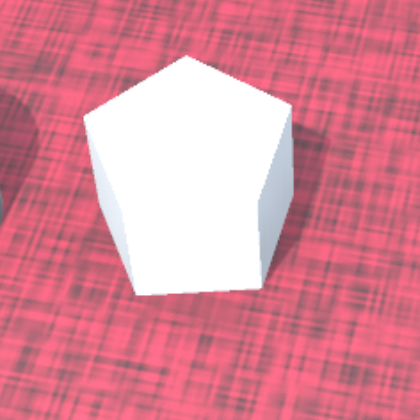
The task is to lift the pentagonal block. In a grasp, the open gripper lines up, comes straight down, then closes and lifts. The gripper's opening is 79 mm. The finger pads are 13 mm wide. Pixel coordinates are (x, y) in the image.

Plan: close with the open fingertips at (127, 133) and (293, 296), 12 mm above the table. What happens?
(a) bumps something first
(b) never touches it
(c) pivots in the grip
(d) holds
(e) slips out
d
